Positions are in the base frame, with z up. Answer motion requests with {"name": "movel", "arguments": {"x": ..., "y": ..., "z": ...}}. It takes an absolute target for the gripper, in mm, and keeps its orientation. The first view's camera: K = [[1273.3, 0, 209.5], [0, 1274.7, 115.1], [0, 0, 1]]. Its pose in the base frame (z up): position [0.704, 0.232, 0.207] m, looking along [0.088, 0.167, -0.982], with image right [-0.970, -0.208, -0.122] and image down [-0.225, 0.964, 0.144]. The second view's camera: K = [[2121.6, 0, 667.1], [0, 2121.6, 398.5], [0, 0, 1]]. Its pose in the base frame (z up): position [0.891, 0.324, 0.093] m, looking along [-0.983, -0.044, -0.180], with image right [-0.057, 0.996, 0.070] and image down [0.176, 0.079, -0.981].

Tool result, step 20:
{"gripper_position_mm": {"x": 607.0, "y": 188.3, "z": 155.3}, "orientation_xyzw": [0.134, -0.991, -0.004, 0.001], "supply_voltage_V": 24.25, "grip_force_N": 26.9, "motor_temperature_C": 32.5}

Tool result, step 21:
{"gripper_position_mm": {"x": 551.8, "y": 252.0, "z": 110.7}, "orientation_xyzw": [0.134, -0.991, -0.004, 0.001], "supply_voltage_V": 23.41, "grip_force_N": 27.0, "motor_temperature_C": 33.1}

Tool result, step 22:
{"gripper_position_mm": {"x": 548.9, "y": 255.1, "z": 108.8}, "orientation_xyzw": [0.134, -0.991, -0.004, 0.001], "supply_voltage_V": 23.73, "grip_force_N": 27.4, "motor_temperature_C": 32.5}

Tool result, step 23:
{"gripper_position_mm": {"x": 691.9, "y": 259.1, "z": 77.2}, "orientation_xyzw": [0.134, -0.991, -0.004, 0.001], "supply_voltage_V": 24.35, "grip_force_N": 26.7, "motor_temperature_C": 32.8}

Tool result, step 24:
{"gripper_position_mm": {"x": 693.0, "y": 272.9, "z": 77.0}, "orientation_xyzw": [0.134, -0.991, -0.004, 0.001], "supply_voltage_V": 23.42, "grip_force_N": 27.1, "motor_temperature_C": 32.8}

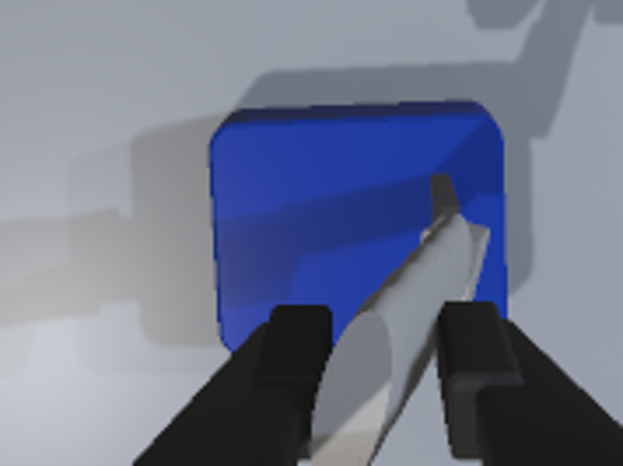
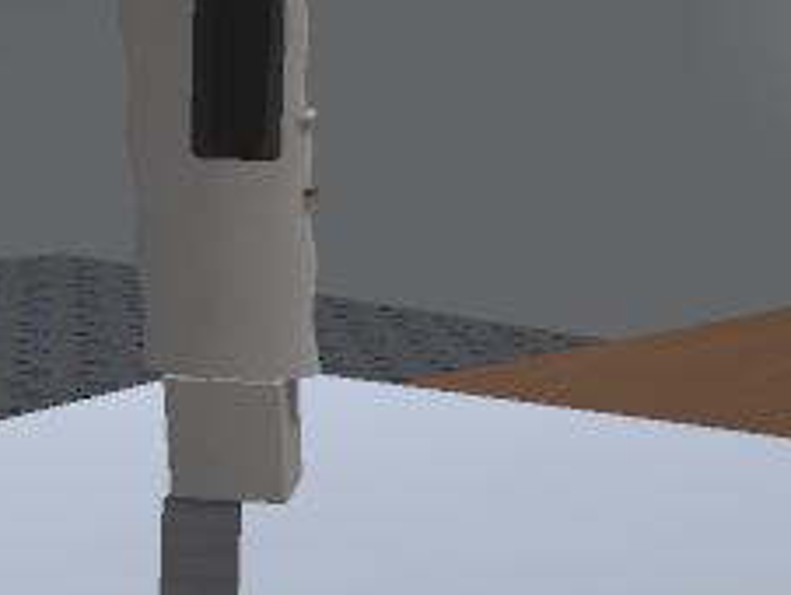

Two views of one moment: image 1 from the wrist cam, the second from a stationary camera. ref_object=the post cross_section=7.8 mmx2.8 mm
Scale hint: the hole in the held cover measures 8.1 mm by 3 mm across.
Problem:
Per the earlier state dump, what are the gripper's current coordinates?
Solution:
{"x": 693.0, "y": 272.9, "z": 77.0}
